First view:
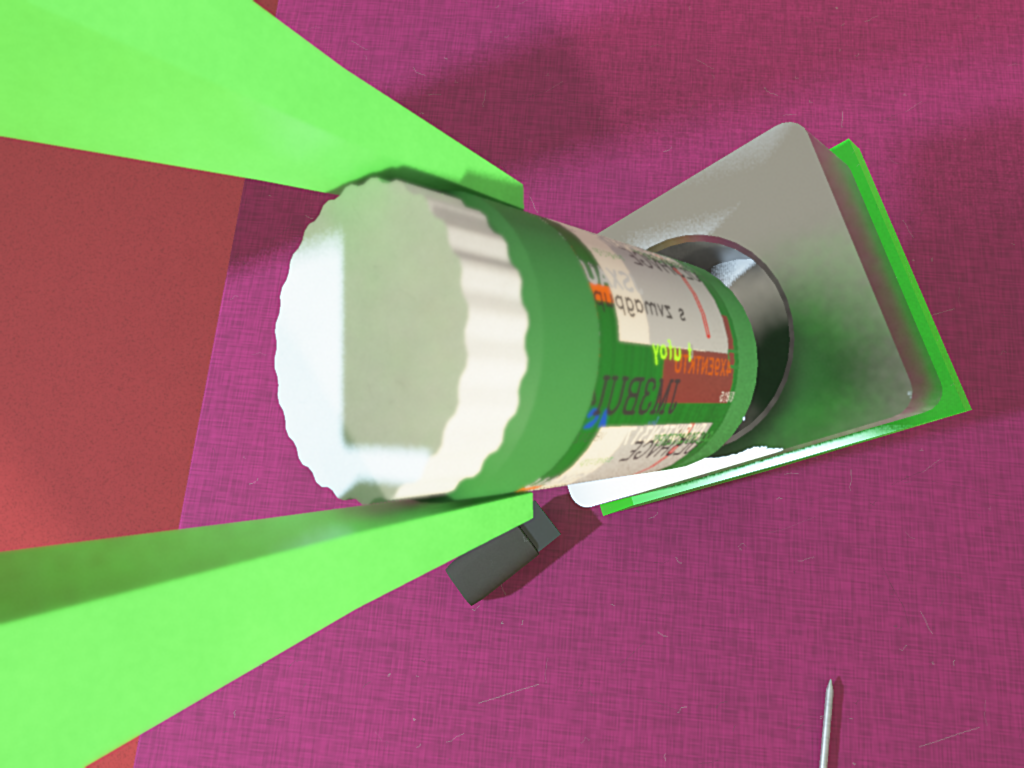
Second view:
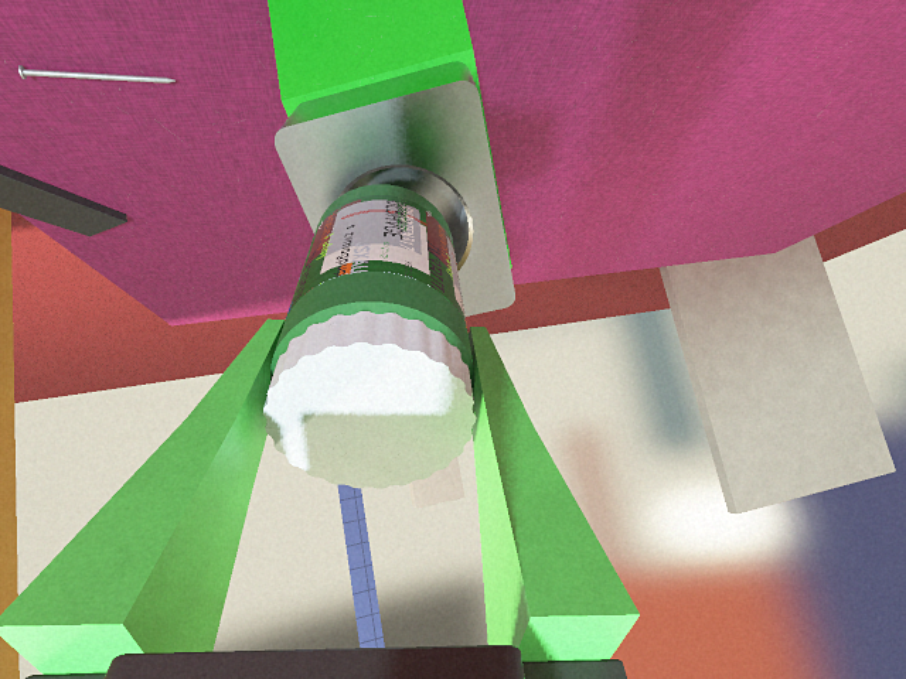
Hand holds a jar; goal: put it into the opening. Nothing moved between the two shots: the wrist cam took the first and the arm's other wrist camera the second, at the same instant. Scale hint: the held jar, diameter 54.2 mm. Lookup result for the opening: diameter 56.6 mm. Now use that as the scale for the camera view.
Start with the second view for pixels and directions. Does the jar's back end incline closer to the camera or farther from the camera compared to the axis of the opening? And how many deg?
1 degree closer
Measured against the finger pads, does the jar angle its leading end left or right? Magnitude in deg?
1 degree left
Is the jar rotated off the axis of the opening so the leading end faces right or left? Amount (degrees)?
1 degree left
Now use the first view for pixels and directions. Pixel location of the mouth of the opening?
[683, 343]
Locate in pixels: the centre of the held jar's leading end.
[658, 366]
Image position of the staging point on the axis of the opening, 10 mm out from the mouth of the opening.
[665, 341]
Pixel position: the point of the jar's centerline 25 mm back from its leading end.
[604, 361]
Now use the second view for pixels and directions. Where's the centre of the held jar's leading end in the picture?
[385, 249]
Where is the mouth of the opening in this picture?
[402, 235]
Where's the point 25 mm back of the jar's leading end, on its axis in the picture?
[382, 281]
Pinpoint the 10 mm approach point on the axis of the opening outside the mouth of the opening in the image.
[401, 246]
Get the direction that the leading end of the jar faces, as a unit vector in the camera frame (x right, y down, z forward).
[-0.08, -0.60, 0.79]
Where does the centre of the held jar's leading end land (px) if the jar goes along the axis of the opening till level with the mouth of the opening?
[387, 234]
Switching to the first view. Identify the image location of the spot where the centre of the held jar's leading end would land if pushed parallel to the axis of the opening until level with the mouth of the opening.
[683, 367]
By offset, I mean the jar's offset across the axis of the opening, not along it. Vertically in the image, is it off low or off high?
Low
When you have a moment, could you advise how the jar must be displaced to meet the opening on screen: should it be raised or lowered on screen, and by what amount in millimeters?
Raised, 6.5 mm
